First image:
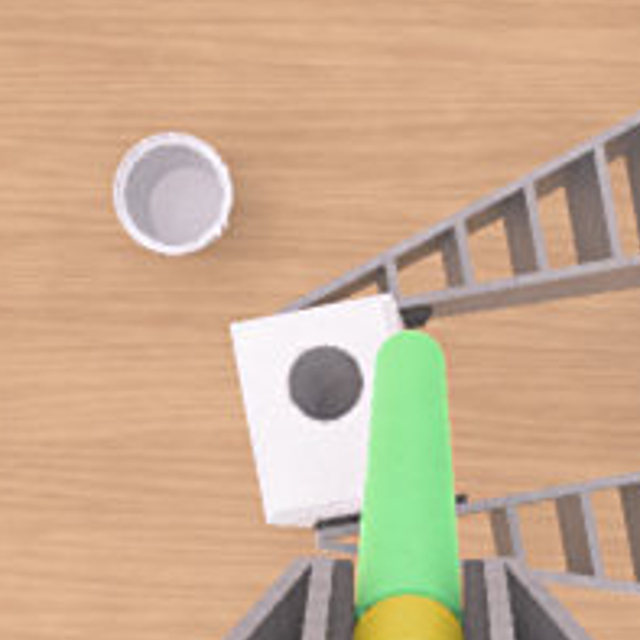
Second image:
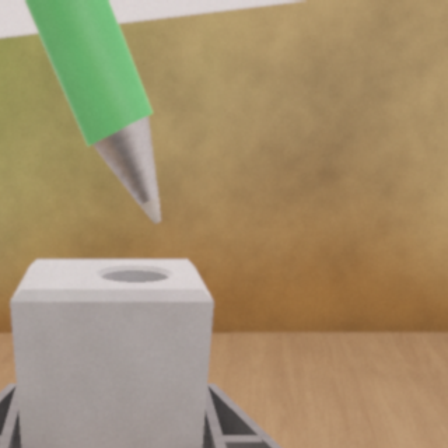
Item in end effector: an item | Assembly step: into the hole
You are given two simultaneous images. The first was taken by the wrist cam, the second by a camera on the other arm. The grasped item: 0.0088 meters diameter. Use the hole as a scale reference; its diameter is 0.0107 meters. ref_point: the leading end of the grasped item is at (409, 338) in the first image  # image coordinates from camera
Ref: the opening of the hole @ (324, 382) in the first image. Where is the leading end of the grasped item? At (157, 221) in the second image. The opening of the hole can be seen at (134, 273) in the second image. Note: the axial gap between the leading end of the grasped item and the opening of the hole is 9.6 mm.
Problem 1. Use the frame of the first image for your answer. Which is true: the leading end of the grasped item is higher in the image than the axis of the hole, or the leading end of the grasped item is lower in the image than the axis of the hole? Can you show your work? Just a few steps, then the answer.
Leading end at (409, 338), hole at (324, 382)
Gap along the axis ≈ 9.6 mm
Pushed straight in, it lands at (413, 348)
Its miss has a component of 33.8 px up in the image
Scale that way ≈ 7.24 px/mm
Offset = 33.8 / 7.24 = 4.7 mm
Final answer: higher

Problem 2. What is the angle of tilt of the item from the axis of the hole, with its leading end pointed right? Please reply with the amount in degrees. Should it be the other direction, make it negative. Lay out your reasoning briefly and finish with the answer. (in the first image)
Leading end at (409, 338)
50 mm back along its center line: (408, 482)
If it were straight, that would be at (380, 262)
The difference has a component of 25.4 px right
At about 10.28 px/mm, that's 25.4 / 10.28 = 2.5 mm
Its rear end leans asin(2.5 / 50) = 3° that way, so its leading end points left
Final answer: -3

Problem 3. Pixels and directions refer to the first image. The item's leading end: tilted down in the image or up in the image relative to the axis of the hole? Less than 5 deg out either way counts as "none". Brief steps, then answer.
Leading end at (409, 338)
50 mm back along its center line: (408, 482)
If it were straight, that would be at (380, 262)
The difference has a component of 215.1 px down in the image
At about 10.3 px/mm, that's 215.1 / 10.3 = 20.9 mm
Its rear end leans asin(20.9 / 50) = 25° that way, so its leading end points up in the image
Final answer: up
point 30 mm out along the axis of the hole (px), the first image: (295, 353)
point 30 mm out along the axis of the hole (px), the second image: (138, 47)
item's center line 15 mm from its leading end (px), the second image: (108, 103)
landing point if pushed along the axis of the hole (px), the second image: (155, 294)

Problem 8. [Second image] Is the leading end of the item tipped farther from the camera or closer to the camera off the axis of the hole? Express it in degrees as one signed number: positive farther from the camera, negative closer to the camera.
0
